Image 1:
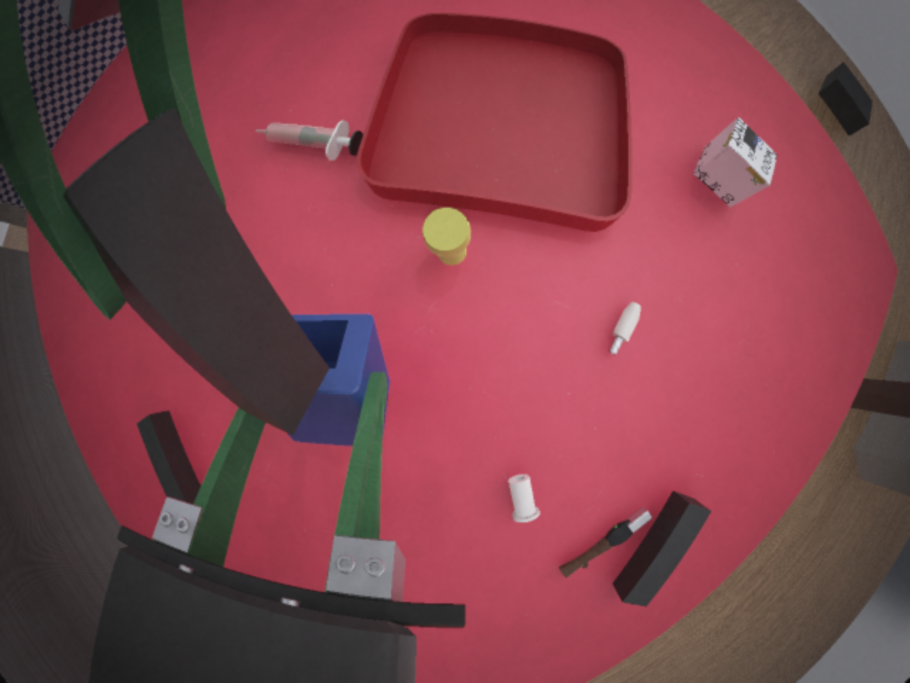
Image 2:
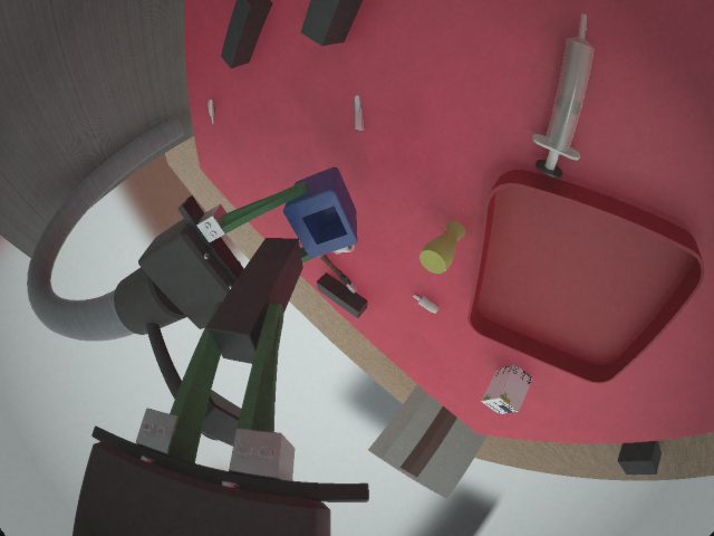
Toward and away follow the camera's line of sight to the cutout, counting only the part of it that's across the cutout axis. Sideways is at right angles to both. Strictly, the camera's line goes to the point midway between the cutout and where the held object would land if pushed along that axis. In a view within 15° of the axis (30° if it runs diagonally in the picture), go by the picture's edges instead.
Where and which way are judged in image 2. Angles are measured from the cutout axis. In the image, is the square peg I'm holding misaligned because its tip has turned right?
Yes
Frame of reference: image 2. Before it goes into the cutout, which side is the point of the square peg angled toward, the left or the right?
It's angled toward the right.
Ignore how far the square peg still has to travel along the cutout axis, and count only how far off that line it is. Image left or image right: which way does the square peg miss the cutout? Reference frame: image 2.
Image left
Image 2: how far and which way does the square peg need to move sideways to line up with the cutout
23.0 mm right
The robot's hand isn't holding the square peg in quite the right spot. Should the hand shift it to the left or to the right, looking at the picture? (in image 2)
It should shift it to the right.
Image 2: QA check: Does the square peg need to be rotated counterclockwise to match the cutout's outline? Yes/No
Yes
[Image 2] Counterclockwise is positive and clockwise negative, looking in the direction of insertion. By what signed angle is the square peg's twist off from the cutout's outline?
-19°
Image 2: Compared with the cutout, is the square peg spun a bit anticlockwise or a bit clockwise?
clockwise
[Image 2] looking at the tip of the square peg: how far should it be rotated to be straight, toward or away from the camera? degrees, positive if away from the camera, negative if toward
-2°
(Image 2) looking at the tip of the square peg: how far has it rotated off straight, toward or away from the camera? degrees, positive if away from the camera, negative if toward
+2°
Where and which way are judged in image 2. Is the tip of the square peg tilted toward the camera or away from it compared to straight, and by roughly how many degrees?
Away from the camera, 2°
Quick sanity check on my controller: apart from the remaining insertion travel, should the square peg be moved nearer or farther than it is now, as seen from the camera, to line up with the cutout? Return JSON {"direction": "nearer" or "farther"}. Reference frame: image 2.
{"direction": "nearer"}
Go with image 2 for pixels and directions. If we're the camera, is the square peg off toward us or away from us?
away from us
